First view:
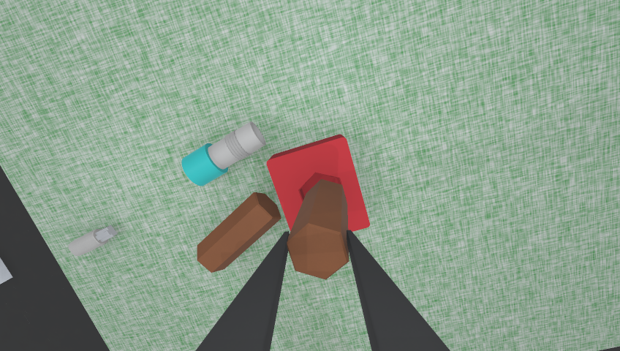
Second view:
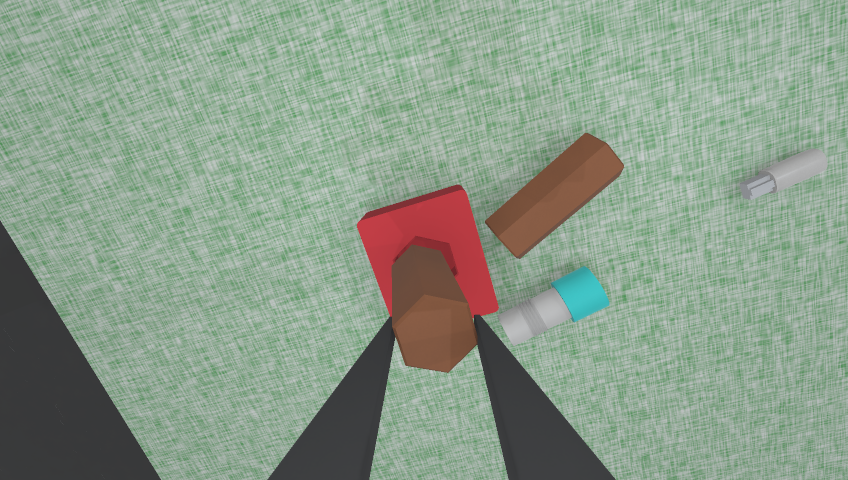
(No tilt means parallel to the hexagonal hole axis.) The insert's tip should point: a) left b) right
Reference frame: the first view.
a
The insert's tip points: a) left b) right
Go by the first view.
b
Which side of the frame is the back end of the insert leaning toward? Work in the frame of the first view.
Left
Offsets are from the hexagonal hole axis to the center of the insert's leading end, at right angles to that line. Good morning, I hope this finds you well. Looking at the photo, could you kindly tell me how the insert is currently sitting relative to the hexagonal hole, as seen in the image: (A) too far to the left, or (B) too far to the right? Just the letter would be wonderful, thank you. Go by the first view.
B
